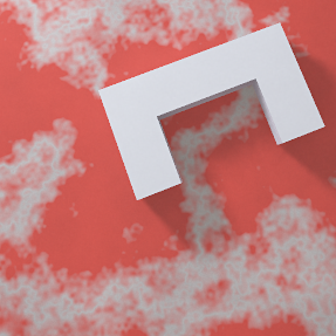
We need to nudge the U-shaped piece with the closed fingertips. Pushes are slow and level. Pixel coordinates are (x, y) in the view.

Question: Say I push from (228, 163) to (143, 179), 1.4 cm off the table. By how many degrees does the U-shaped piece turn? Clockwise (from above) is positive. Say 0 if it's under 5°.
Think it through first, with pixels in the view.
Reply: In the view, it goes mostly left.
The center of mass is at (206, 100).
The push's line passes below the center of mass.
Pushing left, below the center of mass, turns it clockwise.
Answer: 15
